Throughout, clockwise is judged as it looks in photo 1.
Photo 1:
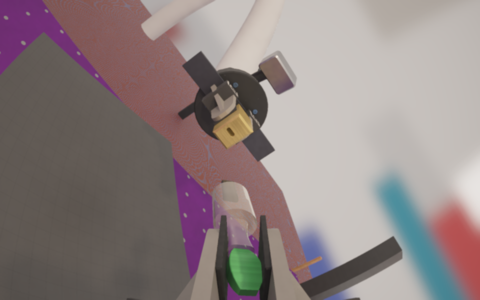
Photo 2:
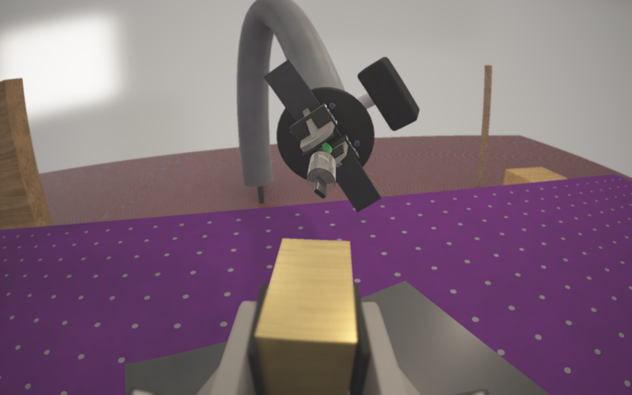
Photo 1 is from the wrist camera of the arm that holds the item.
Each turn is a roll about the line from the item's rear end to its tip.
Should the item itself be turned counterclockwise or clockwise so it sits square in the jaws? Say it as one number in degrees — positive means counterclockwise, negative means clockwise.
14.1

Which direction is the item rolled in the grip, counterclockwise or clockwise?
Clockwise

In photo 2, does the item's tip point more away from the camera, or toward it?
Toward
